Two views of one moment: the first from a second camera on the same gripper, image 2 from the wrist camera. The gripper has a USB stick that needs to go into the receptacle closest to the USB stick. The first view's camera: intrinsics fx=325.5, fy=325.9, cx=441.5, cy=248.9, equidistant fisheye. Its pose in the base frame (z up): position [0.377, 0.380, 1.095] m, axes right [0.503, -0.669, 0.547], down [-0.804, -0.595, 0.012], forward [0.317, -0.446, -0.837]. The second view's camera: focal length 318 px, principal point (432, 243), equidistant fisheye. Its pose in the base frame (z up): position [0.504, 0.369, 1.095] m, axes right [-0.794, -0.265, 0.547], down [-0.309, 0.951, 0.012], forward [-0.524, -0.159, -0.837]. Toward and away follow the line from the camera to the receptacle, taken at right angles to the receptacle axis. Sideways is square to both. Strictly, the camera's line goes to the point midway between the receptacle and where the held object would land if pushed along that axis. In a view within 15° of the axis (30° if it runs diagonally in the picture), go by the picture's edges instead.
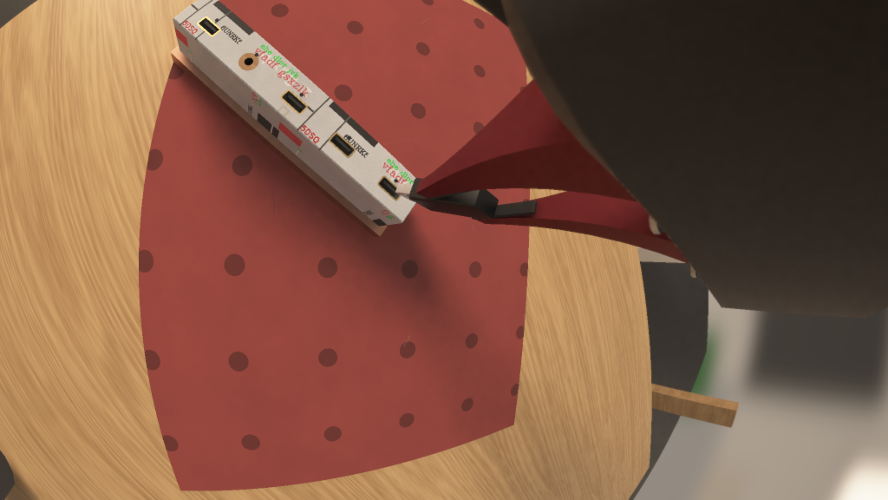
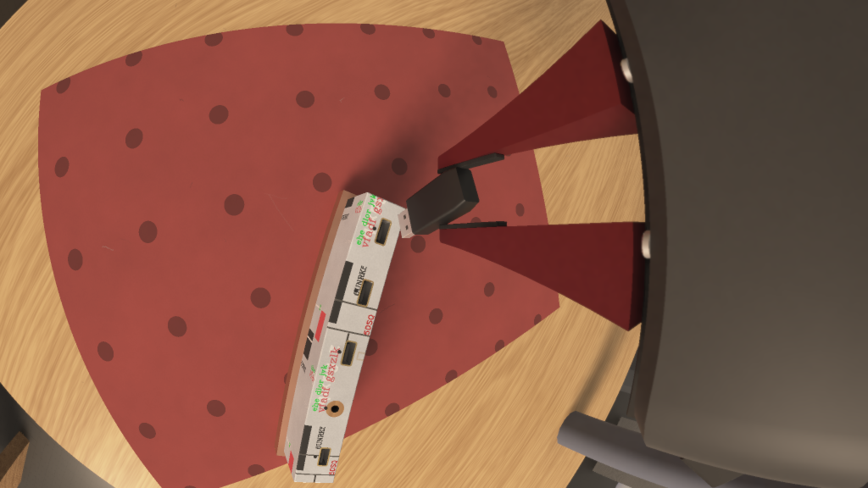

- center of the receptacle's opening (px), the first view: (390, 188)
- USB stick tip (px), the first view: (405, 192)
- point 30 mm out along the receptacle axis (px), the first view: (418, 177)
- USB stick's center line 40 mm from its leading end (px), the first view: (474, 201)
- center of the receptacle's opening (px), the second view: (383, 231)
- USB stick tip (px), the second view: (403, 226)
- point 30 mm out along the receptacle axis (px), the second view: (411, 230)
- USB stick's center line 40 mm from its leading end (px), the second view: (457, 191)
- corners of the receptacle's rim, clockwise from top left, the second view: (382, 218), (390, 222), (383, 244), (375, 241)
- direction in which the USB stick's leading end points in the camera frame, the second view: [-0.59, 0.31, 0.74]
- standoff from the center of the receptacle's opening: 15.4 mm
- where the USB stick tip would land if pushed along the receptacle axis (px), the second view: (389, 227)
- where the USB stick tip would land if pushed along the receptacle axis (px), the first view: (391, 196)
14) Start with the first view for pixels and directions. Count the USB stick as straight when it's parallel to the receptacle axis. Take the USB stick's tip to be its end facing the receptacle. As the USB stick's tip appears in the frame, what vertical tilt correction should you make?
Tip tilted down
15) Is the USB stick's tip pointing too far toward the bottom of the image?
No
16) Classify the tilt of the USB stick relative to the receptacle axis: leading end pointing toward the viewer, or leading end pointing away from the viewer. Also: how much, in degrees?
toward, 11.0°
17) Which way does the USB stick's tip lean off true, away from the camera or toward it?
Toward
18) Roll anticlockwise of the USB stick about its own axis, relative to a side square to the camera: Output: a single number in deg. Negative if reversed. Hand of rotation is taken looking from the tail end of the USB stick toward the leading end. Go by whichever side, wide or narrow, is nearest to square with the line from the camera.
-17.0
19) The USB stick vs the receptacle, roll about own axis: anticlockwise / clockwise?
anticlockwise
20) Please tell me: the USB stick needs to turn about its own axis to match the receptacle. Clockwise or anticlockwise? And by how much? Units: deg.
clockwise, 20.0°
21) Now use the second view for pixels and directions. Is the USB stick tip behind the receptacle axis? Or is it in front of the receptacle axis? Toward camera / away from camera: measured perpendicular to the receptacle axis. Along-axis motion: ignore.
behind
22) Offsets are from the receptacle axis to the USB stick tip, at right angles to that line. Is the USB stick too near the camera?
No
